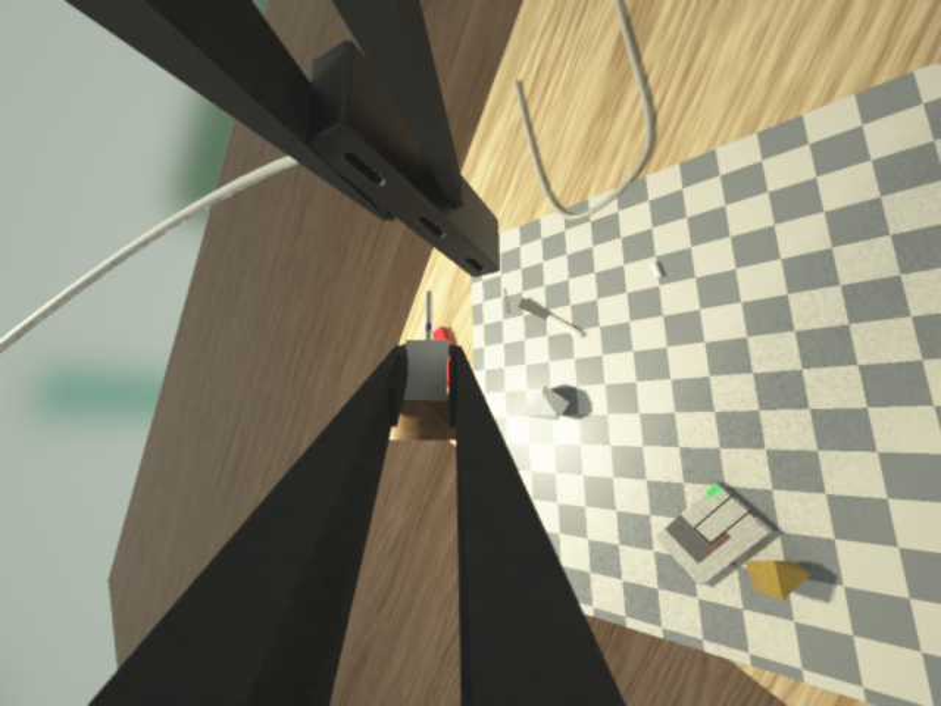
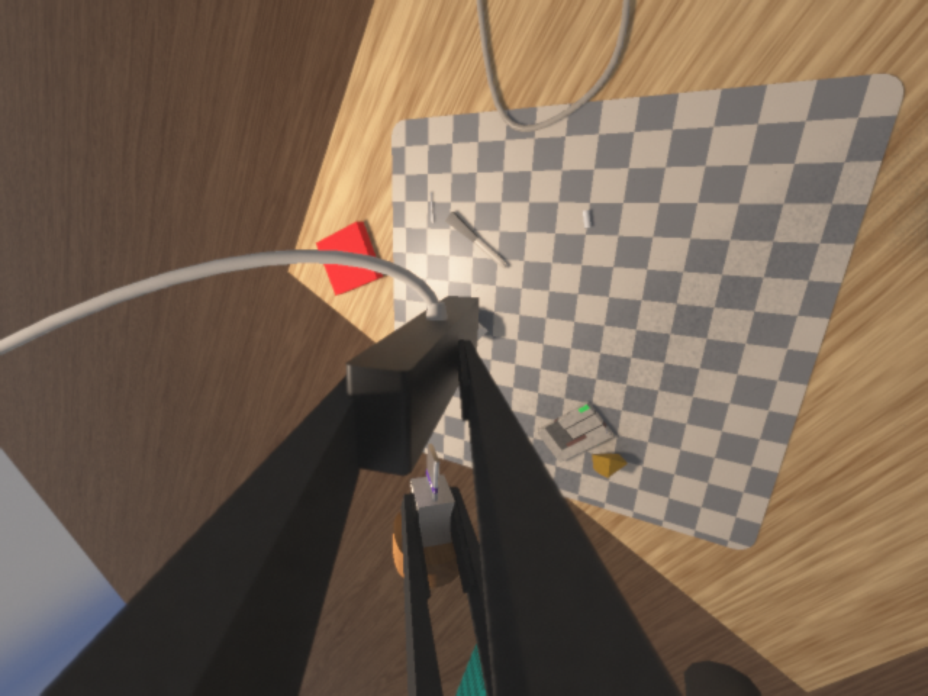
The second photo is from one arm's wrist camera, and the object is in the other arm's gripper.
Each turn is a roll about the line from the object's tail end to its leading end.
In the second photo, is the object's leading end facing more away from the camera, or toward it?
toward
